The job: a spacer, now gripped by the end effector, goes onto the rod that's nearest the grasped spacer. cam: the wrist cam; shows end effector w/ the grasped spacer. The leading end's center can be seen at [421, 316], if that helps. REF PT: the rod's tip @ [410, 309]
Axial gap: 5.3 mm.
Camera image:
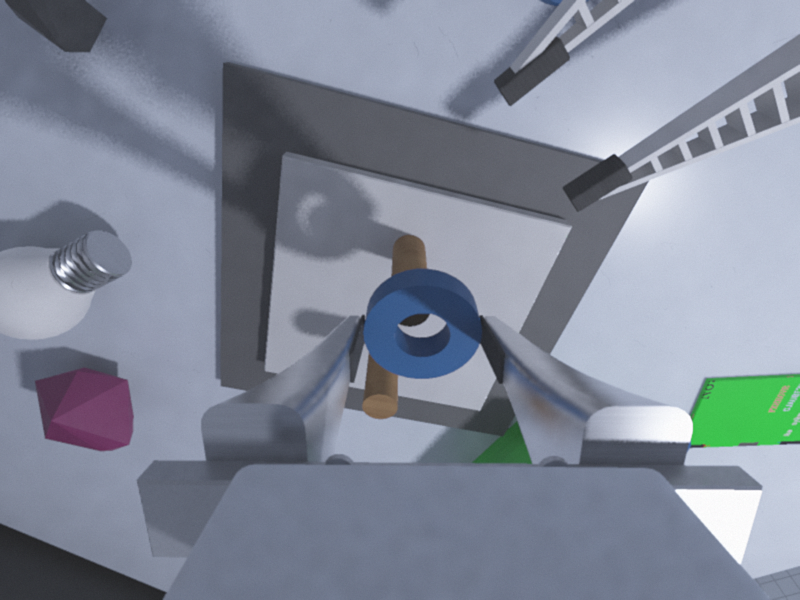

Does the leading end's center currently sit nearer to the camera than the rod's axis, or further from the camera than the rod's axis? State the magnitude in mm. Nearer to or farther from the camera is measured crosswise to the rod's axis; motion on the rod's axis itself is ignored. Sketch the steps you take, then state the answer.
Leading end at [421, 316], rod at [410, 309]
Gap along the axis ≈ 5.3 mm
Pushed straight on, it lands at [421, 309]
Its miss has a component of 0.3 px nearer to the camera
Scale that way ≈ 2.02 px/mm
Offset = 0.3 / 2.02 = 0.1 mm
Final answer: nearer, 0.1 mm
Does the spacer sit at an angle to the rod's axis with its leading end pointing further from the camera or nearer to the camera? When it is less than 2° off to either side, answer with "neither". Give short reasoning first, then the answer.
If it were straight, the spacer would be seen about 35° from end-on
It's seen about 35° from end-on
Its tail end leans 35 - 35 = 0°
Final answer: neither
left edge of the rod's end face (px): [389, 310]
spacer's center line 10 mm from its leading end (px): [422, 331]
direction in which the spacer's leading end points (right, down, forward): [0.02, -0.56, 0.83]
